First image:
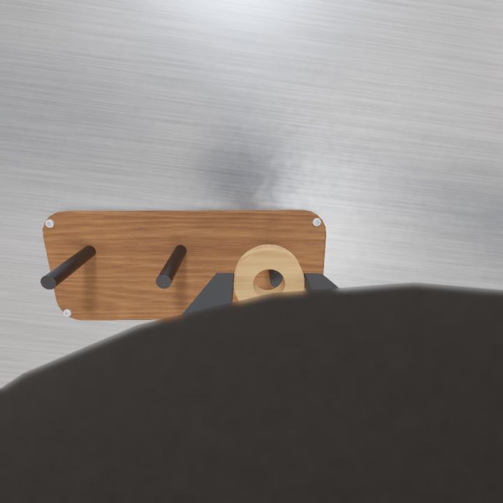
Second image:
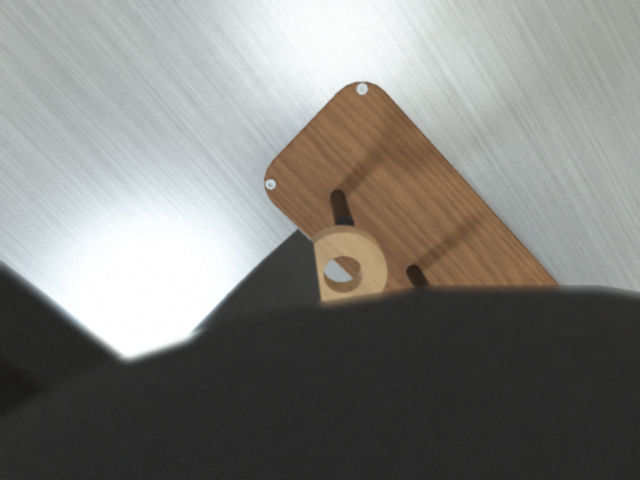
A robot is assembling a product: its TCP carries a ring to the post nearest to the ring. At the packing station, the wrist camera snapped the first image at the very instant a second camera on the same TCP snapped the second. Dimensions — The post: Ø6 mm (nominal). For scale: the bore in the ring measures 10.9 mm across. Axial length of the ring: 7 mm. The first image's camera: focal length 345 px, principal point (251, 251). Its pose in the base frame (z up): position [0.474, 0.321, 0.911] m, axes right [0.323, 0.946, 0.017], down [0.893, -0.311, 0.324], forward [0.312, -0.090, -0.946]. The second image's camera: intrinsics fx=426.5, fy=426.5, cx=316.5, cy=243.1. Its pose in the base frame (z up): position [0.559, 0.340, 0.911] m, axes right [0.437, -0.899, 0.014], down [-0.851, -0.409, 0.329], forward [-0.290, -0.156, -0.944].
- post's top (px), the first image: (277, 280)
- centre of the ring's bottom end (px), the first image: (267, 276)
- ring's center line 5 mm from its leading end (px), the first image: (268, 281)
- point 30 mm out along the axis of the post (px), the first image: (286, 319)
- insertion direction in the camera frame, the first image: [-0.02, -0.32, 0.95]
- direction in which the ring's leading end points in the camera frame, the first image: [-0.02, -0.32, 0.95]
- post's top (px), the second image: (344, 225)
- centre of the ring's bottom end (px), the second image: (341, 264)
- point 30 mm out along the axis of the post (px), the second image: (354, 261)
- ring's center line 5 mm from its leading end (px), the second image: (342, 271)
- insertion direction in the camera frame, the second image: [-0.01, -0.33, 0.94]
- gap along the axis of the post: 11.7 mm
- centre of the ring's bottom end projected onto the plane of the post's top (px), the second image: (339, 250)
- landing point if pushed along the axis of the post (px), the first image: (266, 264)

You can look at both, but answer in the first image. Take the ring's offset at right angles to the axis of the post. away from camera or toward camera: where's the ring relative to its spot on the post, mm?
toward camera, 7.8 mm

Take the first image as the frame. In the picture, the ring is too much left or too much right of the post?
Too much left

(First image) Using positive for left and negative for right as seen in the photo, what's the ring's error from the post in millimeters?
+3.3 mm
